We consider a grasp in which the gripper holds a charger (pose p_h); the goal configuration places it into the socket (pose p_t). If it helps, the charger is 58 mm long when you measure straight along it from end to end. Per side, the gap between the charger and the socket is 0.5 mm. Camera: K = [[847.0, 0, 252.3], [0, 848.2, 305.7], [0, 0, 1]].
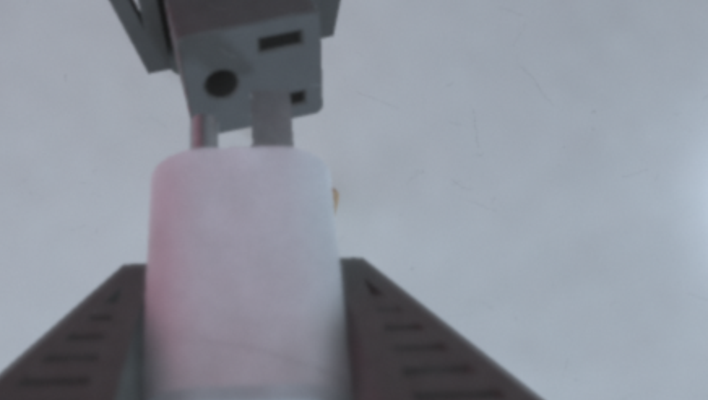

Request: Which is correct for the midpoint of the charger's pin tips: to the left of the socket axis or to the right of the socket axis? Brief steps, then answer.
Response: Tip at (238, 120), socket at (254, 78)
Gap along the axis ≈ 10.0 mm
Pushed straight in, it lands at (227, 84)
Its miss has a component of 27.1 px left
Scale that way ≈ 5.72 px/mm
Offset = 27.1 / 5.72 = 4.7 mm
Answer: left

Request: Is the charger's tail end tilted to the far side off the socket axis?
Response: yes

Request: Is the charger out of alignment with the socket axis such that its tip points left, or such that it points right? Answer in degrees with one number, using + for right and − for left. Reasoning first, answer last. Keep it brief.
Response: Tip at (238, 120)
50 mm back along its center line: (246, 389)
If it were straight, that would be at (312, 363)
The difference has a component of 71.6 px left
At about 7.42 px/mm, that's 71.6 / 7.42 = 9.6 mm
Its tail end leans asin(9.6 / 50) = 11° that way, so its tip points right
Answer: 11

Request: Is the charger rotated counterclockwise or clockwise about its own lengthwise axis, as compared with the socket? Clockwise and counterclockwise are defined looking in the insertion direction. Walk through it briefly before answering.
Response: Across its tip, its midline runs from (190, 122) to (287, 119)
Matched to the socket, that would run from (190, 124) to (287, 116)
So it's rolled about 4° clockwise
Answer: clockwise
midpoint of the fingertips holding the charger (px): (243, 289)
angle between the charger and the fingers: 29 degrees
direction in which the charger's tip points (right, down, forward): [-0.03, -0.85, 0.53]
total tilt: 12 degrees
